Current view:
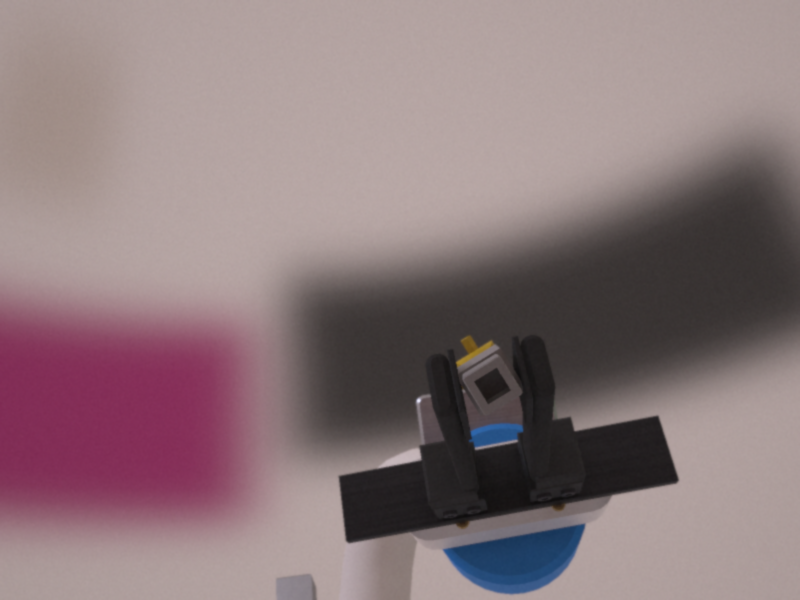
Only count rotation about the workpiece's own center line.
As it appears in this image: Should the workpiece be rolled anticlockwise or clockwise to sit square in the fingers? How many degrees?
20 degrees clockwise
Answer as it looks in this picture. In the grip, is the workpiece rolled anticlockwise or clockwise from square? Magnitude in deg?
20 degrees anticlockwise
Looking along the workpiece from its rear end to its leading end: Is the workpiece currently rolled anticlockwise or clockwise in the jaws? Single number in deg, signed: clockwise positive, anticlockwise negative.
+20
